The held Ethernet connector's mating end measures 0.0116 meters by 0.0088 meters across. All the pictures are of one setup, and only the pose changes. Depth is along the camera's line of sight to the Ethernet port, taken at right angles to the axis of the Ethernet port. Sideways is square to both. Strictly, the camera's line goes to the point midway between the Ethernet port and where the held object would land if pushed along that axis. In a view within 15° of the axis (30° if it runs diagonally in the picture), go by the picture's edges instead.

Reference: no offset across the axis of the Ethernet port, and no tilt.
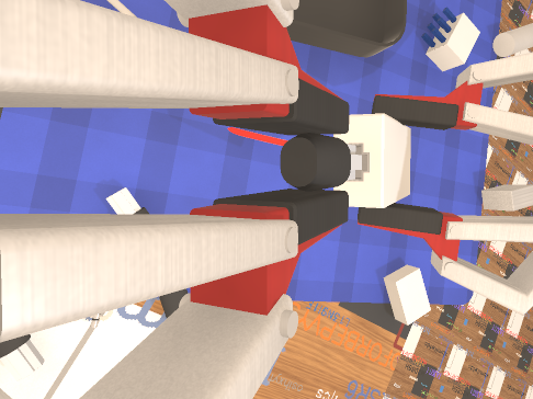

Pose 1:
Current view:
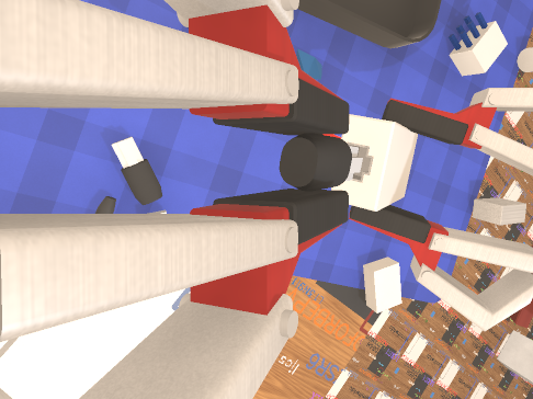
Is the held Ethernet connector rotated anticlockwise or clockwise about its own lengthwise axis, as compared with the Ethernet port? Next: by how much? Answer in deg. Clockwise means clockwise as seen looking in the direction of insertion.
0.0°
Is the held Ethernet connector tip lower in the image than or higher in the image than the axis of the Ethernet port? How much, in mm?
Higher, 0.1 mm
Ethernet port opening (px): [354, 162]
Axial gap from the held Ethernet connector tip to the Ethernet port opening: 10.6 mm

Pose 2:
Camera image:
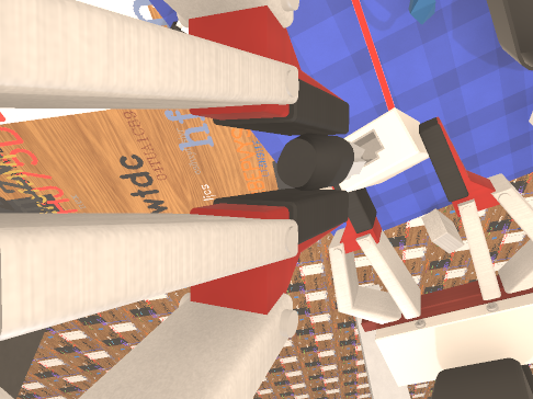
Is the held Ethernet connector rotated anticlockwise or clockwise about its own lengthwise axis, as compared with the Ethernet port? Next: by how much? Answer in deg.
Anticlockwise, 32.6°
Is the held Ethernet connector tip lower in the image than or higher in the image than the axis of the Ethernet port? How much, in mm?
Lower, 4.7 mm
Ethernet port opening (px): [363, 147]
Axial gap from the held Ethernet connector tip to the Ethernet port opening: 15.7 mm

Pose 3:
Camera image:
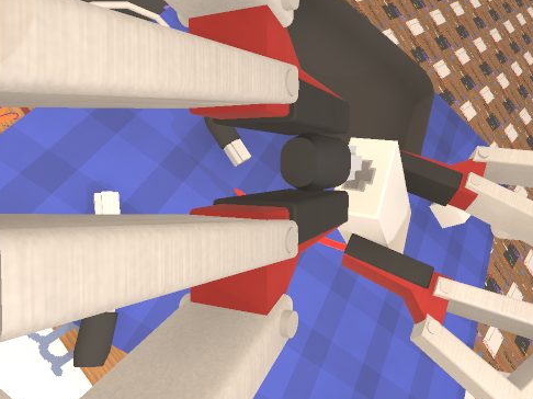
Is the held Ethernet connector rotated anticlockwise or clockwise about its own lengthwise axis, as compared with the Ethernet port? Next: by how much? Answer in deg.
Anticlockwise, 3.3°
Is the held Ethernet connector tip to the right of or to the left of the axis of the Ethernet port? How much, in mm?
Left, 1.9 mm
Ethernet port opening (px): [357, 174]
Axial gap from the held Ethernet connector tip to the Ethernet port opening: 11.2 mm

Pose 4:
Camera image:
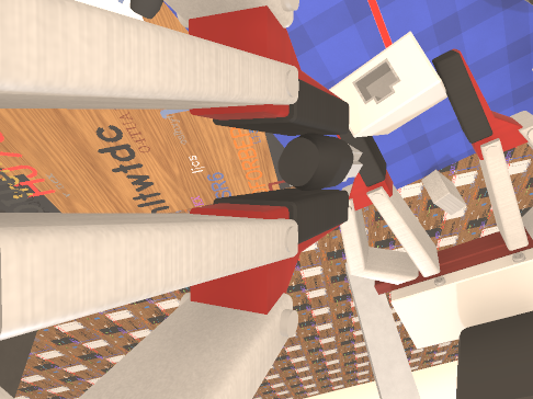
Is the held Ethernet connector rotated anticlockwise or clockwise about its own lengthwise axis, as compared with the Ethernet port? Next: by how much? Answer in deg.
Anticlockwise, 28.4°
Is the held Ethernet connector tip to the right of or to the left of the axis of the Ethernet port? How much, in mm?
Left, 9.7 mm
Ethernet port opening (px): [375, 81]
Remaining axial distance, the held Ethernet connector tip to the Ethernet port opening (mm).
Can't tell exactly when looking along the axis: roughly 0 to 5 mm. A look from the side would help.

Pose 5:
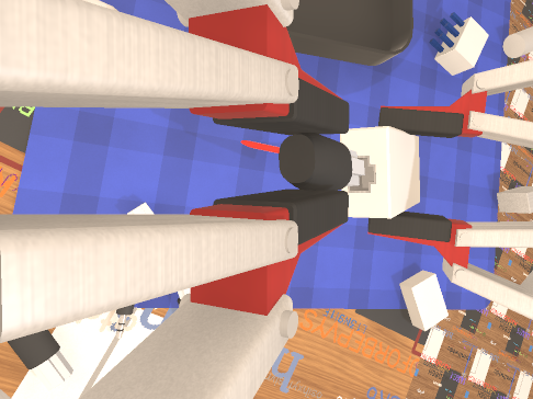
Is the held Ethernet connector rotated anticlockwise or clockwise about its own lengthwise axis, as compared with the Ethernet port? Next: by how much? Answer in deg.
Anticlockwise, 4.4°
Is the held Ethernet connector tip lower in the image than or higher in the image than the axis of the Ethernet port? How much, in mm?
Higher, 1.9 mm
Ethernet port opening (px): [358, 174]
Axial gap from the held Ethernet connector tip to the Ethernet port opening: 10.6 mm

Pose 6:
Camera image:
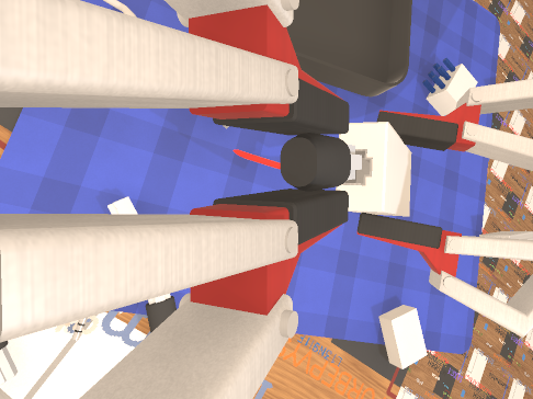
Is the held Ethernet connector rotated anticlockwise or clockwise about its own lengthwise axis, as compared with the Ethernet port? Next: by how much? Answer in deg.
Anticlockwise, 0.5°
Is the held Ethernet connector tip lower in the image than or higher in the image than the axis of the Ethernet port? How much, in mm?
Higher, 0.1 mm
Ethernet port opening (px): [354, 167]
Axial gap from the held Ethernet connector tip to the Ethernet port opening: 11.0 mm

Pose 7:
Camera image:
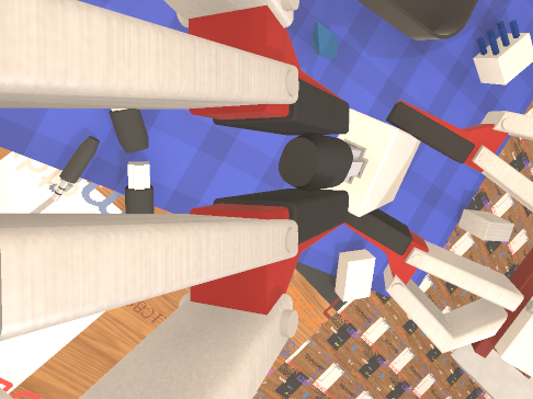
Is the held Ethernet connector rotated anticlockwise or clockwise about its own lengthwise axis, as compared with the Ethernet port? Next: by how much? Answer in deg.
0.0°
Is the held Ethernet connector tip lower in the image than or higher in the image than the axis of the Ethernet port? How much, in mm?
Lower, 0.3 mm
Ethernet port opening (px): [347, 161]
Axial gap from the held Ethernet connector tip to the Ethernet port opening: 1.6 mm
